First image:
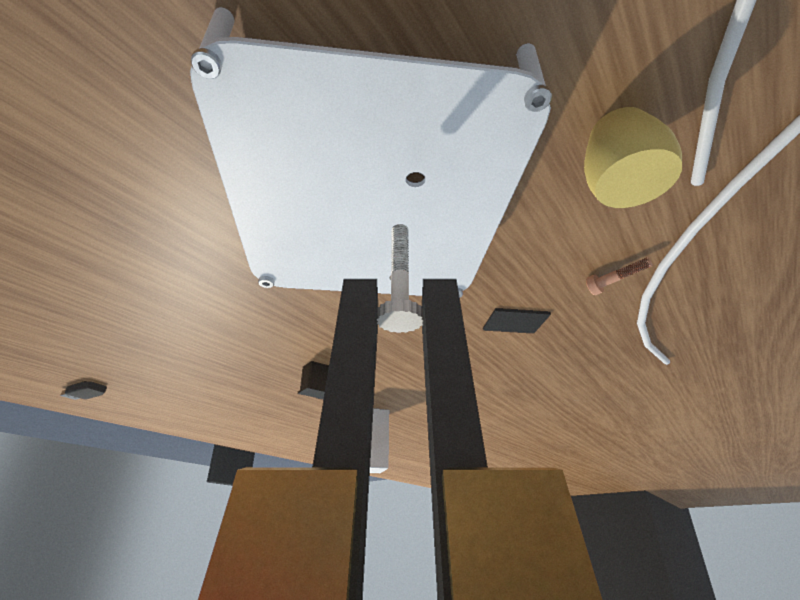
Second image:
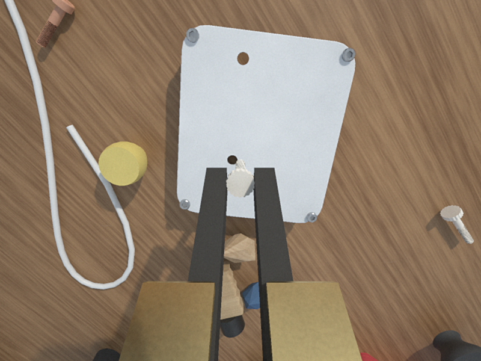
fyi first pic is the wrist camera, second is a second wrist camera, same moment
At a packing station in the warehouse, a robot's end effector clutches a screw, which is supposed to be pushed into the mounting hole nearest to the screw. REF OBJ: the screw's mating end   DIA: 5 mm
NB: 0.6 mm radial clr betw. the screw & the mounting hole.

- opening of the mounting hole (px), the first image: (415, 179)
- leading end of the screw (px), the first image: (400, 228)
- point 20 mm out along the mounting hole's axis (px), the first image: (416, 230)
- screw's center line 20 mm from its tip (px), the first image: (400, 287)
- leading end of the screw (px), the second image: (240, 163)
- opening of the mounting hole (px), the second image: (232, 160)
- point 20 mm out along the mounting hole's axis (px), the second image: (231, 170)
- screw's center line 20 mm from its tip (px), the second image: (240, 176)
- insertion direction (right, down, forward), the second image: [0.00, -0.33, 0.94]
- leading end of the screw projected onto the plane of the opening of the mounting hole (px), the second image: (240, 155)
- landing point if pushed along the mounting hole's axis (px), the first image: (400, 186)
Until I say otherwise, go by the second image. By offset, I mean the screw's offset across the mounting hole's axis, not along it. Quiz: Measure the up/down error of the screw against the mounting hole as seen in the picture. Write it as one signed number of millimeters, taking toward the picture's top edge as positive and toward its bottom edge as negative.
+2.7 mm
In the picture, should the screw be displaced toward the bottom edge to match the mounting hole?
Yes
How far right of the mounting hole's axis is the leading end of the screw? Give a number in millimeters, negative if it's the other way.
4.8
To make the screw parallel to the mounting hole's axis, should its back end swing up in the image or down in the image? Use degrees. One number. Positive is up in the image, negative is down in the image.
0
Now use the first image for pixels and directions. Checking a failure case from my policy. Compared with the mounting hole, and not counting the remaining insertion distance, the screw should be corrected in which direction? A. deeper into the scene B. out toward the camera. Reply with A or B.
B
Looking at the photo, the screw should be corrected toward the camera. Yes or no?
Yes
